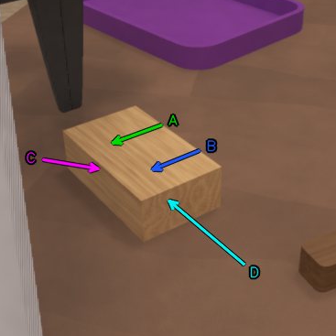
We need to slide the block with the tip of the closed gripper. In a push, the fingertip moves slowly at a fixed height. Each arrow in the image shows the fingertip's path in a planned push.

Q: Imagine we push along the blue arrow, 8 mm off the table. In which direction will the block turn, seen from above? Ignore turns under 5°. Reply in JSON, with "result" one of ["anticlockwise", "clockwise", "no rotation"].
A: {"result": "no rotation"}
